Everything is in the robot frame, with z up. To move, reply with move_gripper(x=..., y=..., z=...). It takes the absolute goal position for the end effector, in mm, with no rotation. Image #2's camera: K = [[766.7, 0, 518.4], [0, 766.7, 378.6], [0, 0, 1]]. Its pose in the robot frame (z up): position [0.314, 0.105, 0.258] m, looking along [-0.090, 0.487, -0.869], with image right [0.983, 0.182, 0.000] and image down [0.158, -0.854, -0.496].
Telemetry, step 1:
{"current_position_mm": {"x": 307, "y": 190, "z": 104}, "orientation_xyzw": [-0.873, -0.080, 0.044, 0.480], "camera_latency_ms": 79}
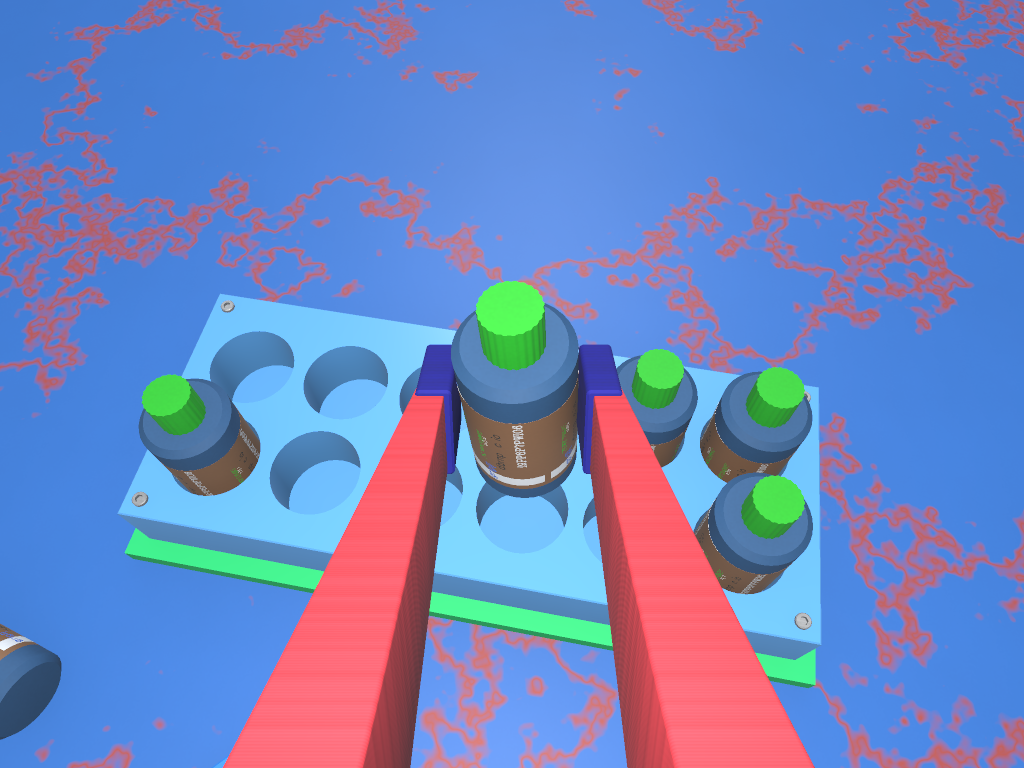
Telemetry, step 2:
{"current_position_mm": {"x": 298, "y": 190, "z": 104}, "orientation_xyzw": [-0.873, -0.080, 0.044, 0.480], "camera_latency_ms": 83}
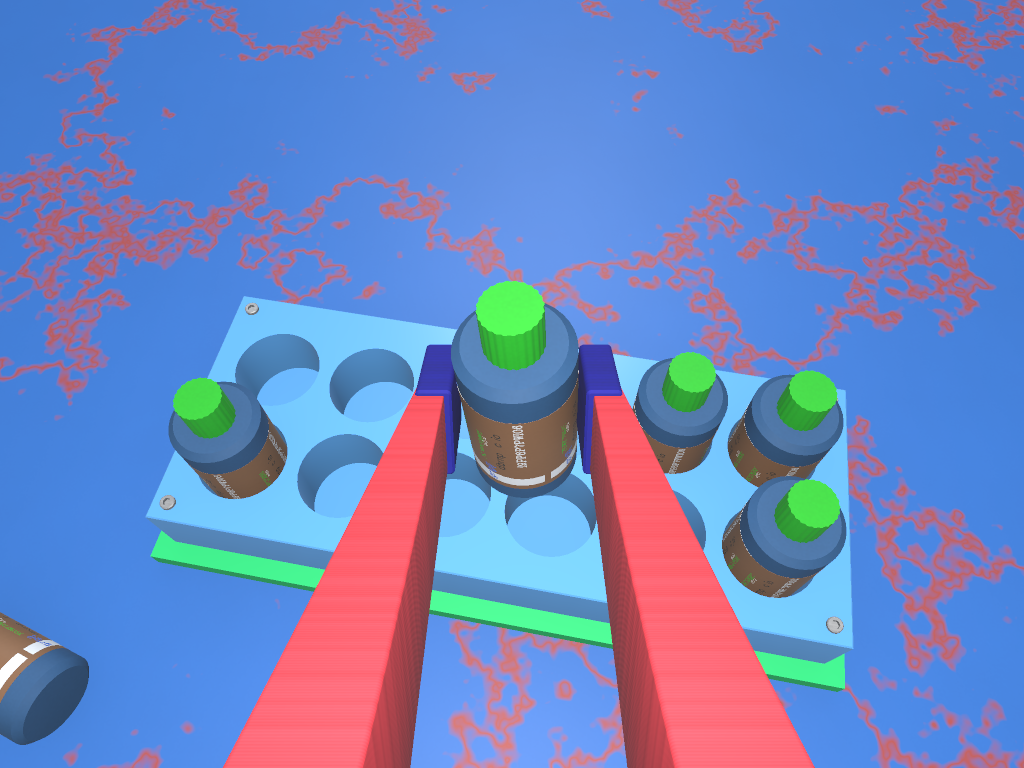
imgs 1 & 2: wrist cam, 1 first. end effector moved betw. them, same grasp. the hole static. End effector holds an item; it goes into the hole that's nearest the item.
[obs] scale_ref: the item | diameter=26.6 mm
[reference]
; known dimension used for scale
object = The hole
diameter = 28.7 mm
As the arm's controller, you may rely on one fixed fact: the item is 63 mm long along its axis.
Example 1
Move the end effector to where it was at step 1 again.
move_gripper(x=307, y=190, z=104)

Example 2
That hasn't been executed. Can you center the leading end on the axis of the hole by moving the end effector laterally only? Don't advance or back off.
move_gripper(x=306, y=191, z=104)
